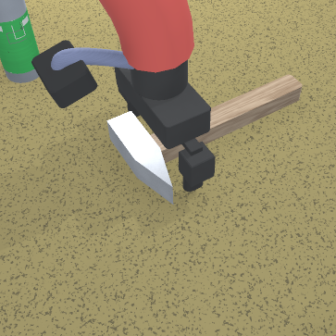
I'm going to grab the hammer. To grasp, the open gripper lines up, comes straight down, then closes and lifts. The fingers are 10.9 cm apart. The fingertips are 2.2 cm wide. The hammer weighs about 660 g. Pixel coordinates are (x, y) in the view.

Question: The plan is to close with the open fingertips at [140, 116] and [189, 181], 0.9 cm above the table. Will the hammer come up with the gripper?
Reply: Yes.
